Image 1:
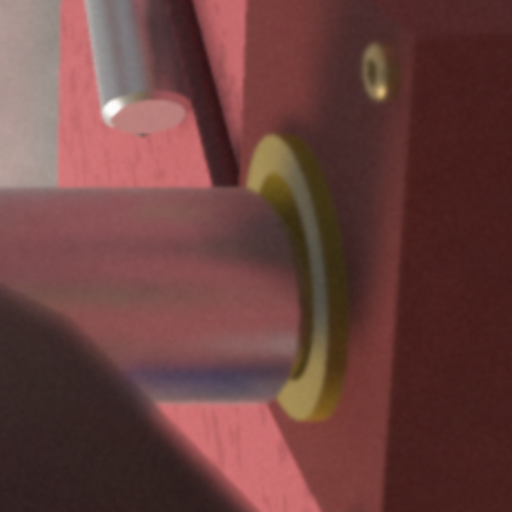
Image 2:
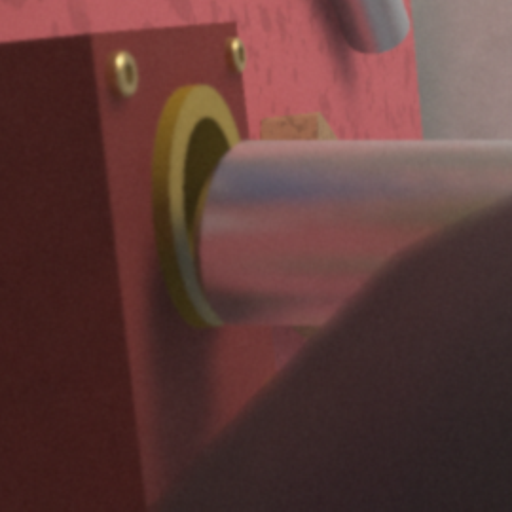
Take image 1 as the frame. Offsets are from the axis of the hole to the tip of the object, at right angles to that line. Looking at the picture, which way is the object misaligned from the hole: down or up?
Down

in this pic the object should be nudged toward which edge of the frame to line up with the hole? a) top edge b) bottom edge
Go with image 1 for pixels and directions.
a

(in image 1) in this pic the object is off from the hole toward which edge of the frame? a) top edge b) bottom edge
b

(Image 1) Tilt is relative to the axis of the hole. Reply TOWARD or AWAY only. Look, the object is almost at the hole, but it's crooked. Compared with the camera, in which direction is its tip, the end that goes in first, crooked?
AWAY

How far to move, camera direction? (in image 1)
9.9 mm away from the camera.

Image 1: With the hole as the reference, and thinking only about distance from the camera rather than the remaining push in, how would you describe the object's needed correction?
Further from the camera

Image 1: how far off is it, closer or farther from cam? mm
closer, 9.9 mm
